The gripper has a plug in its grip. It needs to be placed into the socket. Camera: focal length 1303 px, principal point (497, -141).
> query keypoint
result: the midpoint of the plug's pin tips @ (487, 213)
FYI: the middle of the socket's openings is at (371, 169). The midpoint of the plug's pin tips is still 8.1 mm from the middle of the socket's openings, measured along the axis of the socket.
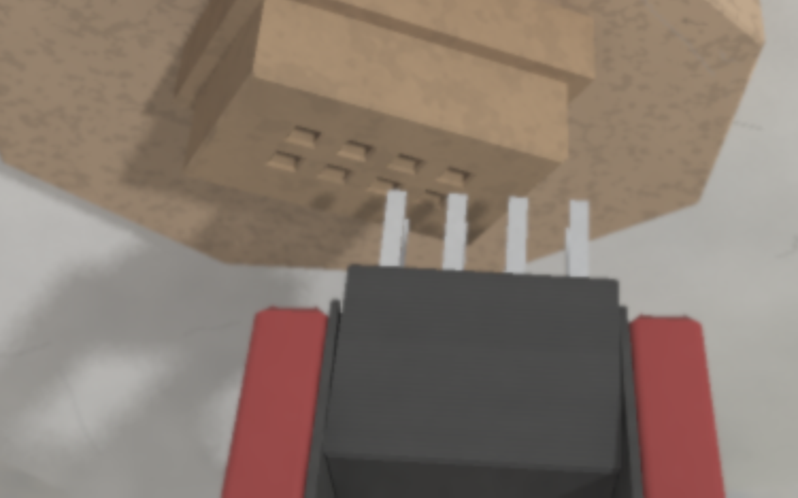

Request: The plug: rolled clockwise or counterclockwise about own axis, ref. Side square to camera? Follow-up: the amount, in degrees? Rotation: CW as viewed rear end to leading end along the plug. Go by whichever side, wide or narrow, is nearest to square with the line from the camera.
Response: 1 deg counterclockwise
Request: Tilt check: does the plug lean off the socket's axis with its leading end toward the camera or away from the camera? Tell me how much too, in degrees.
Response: 1 deg toward
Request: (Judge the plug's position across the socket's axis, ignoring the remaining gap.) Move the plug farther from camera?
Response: Yes
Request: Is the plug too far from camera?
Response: No
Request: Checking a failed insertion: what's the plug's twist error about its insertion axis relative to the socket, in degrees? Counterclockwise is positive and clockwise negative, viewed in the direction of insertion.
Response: 26°
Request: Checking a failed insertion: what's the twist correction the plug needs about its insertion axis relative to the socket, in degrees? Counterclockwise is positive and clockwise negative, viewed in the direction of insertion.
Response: -26°
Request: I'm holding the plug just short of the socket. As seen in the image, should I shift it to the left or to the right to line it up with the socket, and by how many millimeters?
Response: To the left, 11 mm
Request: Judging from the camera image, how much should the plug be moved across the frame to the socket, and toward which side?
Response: 11 mm toward the left
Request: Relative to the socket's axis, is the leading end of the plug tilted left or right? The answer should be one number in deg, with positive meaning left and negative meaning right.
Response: -2
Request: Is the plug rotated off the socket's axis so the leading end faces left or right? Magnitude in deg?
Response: 2 deg right
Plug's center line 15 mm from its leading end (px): (477, 392)
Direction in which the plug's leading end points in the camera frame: [0.05, -0.75, 0.66]
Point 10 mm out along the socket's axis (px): (361, 270)
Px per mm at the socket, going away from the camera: 5.2
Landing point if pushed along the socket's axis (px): (490, 130)
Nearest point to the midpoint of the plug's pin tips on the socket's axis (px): (363, 251)
